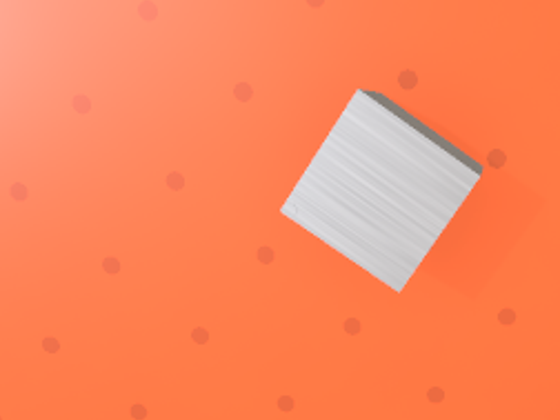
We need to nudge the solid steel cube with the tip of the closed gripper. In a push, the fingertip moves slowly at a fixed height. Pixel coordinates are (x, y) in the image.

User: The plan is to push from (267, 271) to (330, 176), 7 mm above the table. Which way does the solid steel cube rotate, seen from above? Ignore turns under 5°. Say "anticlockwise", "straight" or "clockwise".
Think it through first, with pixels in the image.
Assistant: In the image, it goes mostly up.
The center of mass is at (389, 187). Projected to the push's height, it's at (395, 183).
The push's line passes left of the center of mass.
Pushing up, left of the center of mass, turns it clockwise.
Answer: clockwise
